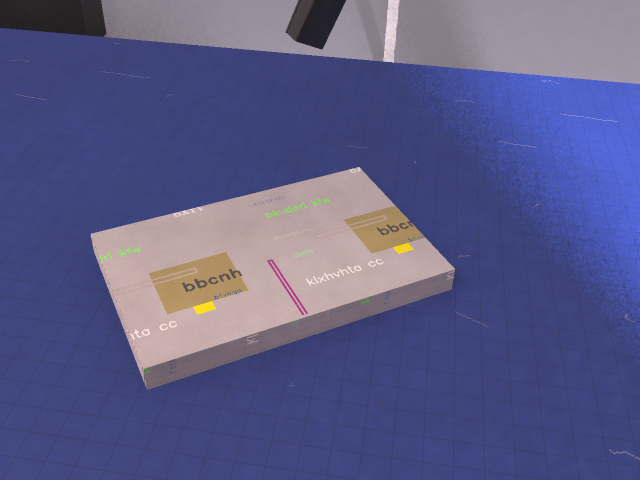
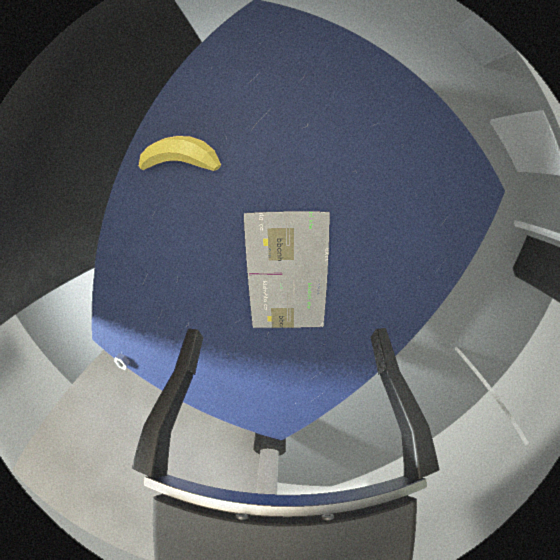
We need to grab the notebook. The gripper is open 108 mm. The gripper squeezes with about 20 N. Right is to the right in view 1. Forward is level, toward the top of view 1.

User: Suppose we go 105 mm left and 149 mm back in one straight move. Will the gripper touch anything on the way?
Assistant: No.
